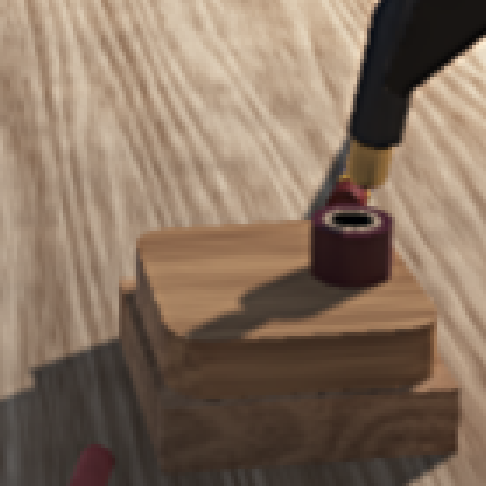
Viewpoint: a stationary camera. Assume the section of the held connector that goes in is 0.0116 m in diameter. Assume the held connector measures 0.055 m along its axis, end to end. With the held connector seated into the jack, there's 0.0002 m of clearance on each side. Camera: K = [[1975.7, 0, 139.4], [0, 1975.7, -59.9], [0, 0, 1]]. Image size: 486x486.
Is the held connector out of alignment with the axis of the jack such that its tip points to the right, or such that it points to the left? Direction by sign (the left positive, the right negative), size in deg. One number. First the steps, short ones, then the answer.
Tip at [364, 182]
50 mm back along its center line: [401, 10]
If it were straight, that would be at [370, 4]
The difference has a component of 31.5 px to the right
At about 3.82 px/mm, that's 31.5 / 3.82 = 8.2 mm
Its back end leans asin(8.2 / 50) = 9° that way, so its tip points to the left
Answer: 9
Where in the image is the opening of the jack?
[352, 219]
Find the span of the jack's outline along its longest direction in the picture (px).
44 px
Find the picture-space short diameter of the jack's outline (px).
17 px
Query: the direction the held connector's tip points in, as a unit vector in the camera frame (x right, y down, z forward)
[-0.16, 0.94, 0.30]
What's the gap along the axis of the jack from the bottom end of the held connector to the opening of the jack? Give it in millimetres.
9.0 mm
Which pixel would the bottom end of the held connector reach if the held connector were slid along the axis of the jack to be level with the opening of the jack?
[363, 213]
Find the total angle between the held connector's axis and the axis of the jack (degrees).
10°
